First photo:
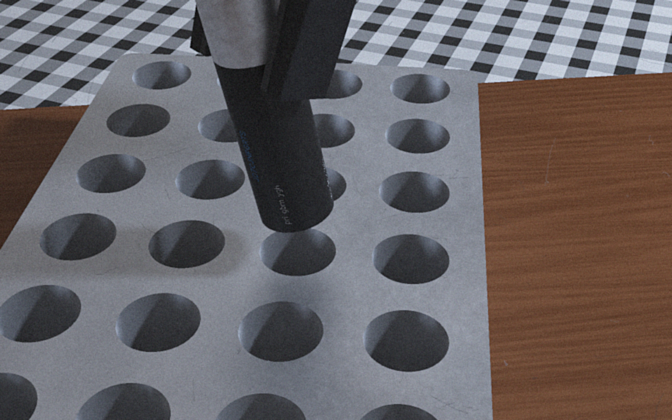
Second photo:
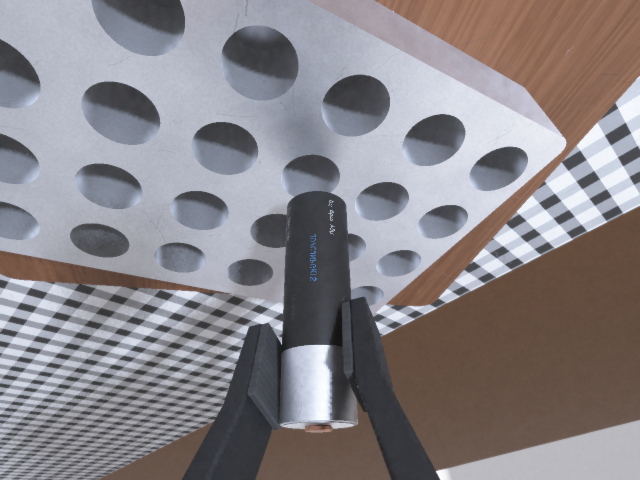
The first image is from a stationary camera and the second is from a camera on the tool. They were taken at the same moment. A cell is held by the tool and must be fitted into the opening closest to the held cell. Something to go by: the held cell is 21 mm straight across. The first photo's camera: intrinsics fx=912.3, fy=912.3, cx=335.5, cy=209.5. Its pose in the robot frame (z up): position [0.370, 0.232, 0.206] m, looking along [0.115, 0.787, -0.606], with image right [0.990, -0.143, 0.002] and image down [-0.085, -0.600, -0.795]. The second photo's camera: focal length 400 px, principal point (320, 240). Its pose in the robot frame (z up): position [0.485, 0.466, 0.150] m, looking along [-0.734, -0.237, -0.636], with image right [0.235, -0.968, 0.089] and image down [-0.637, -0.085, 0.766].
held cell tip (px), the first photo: (297, 210)
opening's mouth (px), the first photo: (297, 250)
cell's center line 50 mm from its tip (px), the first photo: (254, 51)
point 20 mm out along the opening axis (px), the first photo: (296, 195)
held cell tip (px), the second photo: (316, 208)
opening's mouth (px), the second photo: (310, 178)
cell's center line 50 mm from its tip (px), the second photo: (317, 350)
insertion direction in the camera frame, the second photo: [-0.09, -0.77, 0.64]
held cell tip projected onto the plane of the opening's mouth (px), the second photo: (313, 178)
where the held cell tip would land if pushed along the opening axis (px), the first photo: (298, 252)
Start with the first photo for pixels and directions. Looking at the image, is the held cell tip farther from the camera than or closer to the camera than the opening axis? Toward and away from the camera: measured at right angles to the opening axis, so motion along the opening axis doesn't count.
closer
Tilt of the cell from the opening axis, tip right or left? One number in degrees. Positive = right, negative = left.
+11
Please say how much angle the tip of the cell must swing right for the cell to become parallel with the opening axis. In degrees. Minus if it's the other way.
-11
